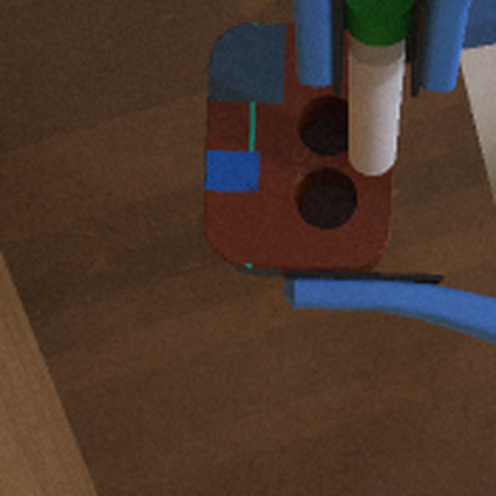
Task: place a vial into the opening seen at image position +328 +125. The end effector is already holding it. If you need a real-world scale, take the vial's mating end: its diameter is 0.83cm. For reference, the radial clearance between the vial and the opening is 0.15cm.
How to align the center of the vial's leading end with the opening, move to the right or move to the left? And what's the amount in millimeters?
left, 7.7 mm
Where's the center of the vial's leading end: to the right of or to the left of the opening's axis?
right
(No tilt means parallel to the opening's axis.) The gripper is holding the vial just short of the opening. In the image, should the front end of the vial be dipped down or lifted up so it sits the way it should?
up
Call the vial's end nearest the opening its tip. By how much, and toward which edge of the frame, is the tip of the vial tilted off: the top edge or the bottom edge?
21.8° toward the bottom edge
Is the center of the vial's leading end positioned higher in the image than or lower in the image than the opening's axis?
lower
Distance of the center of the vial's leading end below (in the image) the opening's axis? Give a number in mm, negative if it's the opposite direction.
7.1
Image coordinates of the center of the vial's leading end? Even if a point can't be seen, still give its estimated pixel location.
[371, 157]
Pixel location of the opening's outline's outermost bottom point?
[328, 156]
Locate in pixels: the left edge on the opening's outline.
[297, 125]
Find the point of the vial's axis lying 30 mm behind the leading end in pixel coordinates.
[377, 47]
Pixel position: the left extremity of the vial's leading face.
[350, 157]
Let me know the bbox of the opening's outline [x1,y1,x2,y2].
[297, 95, 359, 156]
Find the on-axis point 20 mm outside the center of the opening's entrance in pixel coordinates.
[326, 97]
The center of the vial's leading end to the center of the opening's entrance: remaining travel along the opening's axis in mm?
Unclear when looking along the axis: probably 0 to 16 mm. A side view would help.
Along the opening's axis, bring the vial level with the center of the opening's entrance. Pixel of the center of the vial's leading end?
[370, 164]
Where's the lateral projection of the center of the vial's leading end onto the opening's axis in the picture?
[328, 117]
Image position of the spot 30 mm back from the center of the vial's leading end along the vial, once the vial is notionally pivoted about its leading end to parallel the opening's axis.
[377, 117]
